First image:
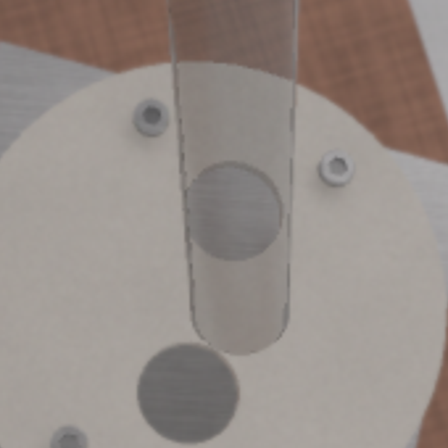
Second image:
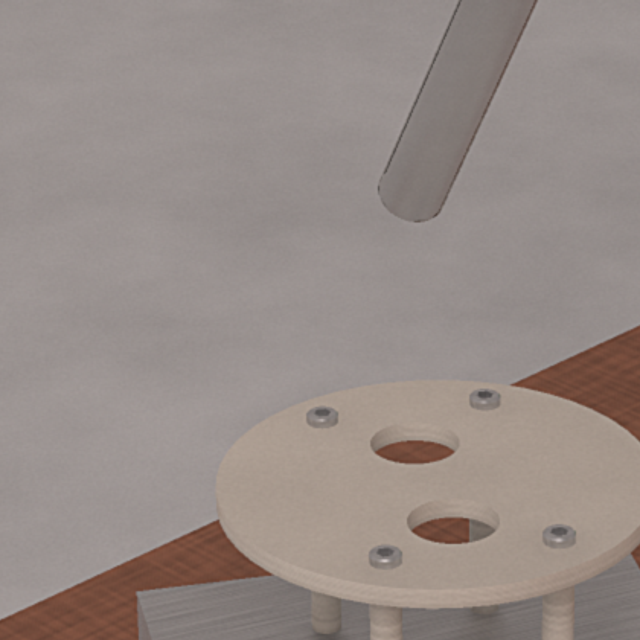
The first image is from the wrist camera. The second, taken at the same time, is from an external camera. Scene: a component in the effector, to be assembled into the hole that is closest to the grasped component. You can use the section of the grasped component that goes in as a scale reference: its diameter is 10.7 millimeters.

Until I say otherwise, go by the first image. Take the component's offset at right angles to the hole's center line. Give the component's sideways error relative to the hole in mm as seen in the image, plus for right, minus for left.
+2.0 mm

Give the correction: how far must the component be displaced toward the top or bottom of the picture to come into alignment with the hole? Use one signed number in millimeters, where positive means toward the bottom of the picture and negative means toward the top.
+2.7 mm

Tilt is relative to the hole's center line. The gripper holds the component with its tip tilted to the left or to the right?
The tip is tilted to the right.

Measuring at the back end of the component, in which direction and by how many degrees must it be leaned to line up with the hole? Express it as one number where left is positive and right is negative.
-7°

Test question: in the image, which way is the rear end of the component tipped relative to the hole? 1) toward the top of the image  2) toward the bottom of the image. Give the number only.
1

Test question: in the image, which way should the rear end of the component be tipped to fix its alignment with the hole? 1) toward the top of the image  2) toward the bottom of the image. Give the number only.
2
